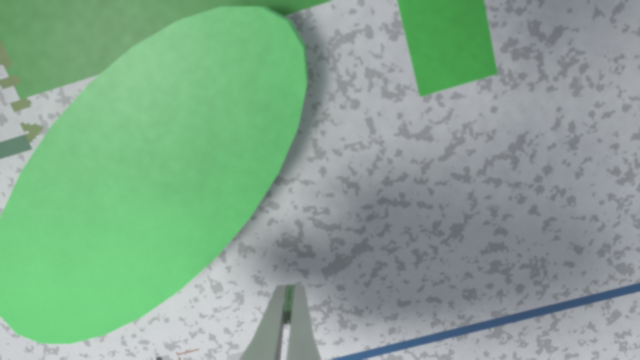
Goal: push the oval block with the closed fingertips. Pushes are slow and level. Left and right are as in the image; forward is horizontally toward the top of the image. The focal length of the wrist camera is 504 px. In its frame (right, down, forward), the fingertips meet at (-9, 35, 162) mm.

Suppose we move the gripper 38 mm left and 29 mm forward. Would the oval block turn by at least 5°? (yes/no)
no

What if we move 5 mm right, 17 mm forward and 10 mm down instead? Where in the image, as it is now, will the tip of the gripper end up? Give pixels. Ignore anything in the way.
(307, 228)
